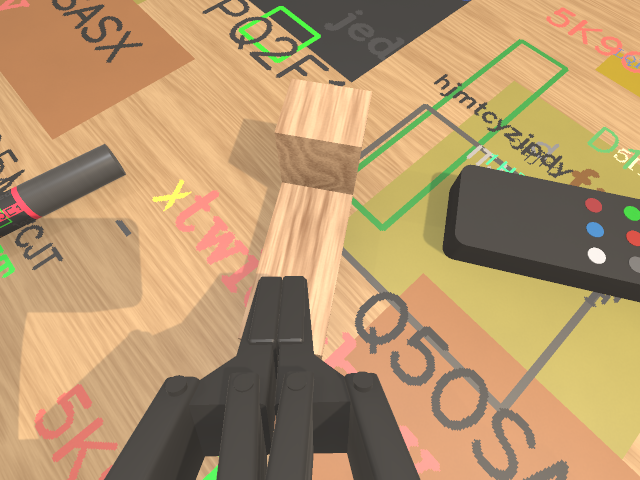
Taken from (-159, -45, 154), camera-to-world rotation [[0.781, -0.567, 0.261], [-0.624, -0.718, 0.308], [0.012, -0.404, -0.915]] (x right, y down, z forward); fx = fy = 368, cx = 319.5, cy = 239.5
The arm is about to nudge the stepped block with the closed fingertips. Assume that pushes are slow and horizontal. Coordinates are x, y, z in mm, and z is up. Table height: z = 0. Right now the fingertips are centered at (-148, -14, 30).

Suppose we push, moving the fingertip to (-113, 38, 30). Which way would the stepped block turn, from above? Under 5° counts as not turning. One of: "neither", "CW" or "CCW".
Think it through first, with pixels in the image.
The push goes from (284, 303) to (277, 152).
In the image, it goes mostly up.
The center of mass is at (313, 200). Projected to the push's height, it's at (313, 183).
The push's line passes left of the center of mass.
Pushing up, left of the center of mass, turns it clockwise.
Answer: CW
